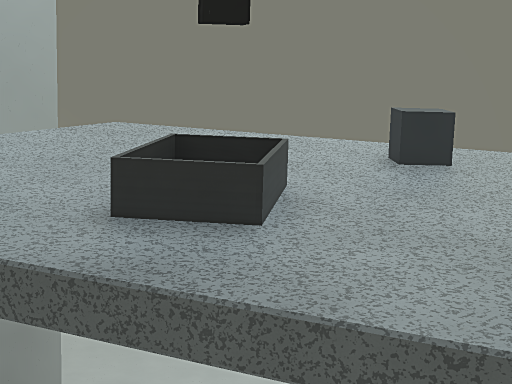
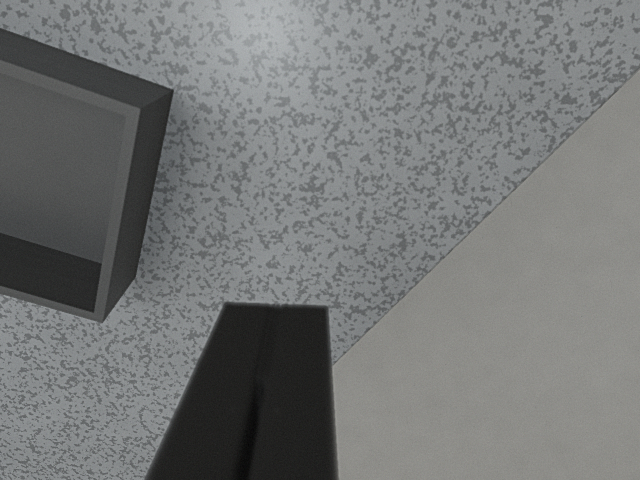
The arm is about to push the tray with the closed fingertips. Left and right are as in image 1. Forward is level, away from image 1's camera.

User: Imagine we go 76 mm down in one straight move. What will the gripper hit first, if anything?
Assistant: Nothing
